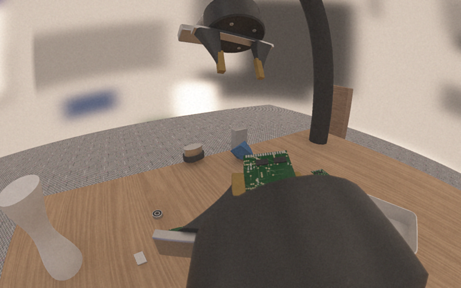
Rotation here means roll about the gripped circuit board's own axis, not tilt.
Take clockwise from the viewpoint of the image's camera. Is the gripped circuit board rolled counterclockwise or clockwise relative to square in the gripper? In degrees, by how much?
Counterclockwise, 10°

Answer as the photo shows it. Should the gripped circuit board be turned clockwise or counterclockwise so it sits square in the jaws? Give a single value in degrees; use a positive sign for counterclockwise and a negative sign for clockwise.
-10

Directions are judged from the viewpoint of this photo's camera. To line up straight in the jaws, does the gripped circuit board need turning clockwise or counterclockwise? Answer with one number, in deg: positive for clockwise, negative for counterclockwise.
10
